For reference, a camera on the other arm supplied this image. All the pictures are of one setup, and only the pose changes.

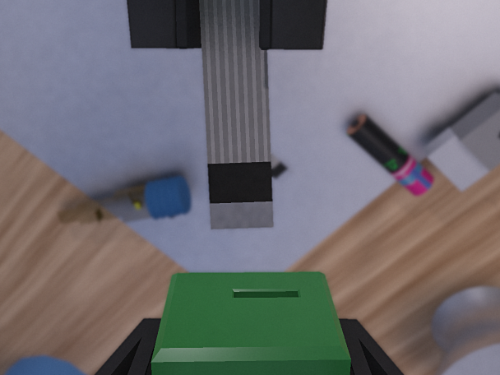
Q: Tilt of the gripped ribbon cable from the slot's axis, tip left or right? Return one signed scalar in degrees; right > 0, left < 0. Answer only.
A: 2.9
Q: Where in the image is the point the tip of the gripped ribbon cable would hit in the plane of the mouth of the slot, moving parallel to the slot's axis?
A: (242, 292)
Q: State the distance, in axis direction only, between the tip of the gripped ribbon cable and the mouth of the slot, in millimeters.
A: 11

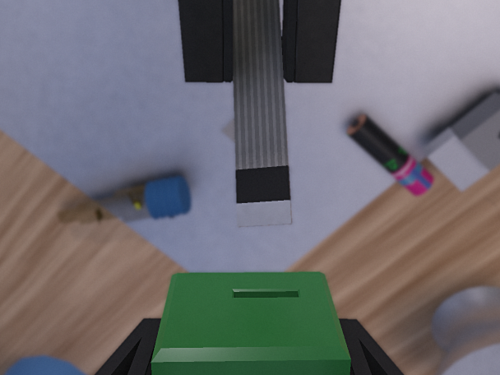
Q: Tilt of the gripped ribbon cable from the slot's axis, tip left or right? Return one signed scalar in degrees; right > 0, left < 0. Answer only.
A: 3.6
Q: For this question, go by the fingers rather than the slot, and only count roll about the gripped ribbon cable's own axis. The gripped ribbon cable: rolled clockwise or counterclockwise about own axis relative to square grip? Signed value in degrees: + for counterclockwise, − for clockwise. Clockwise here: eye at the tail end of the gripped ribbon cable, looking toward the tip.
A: -15.8
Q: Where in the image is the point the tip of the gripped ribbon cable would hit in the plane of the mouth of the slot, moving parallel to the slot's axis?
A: (263, 263)
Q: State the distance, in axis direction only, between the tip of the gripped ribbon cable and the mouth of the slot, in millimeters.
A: 7
